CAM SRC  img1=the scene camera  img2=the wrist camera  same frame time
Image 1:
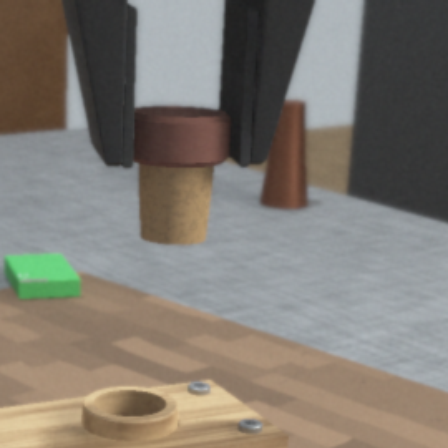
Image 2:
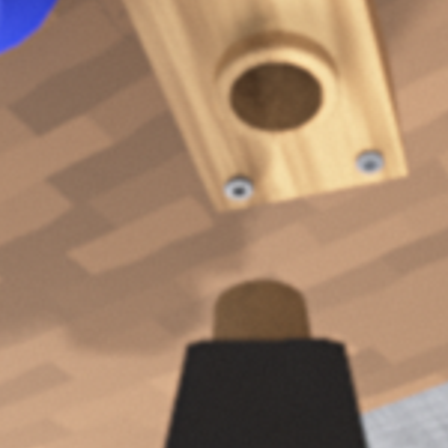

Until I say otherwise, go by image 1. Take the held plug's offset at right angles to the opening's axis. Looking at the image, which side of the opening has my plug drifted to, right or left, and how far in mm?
Right, 7.1 mm

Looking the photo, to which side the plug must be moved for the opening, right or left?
Left

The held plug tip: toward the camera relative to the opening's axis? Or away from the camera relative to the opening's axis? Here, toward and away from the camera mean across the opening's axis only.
Toward

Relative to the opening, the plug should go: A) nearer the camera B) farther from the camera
B

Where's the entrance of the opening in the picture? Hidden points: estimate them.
[130, 402]

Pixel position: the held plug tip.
[172, 237]

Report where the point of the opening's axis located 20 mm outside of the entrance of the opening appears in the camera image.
[132, 305]

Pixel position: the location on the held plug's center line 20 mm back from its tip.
[177, 129]

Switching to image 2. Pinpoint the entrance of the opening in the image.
[276, 97]

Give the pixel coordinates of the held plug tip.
[260, 307]

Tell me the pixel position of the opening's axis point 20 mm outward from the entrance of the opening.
[280, 195]

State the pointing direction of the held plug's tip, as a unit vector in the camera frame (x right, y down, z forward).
[-0.04, -0.68, 0.73]

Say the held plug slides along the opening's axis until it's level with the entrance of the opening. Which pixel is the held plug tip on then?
[257, 130]

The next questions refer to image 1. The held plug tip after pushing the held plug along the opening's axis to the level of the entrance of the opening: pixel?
[166, 407]
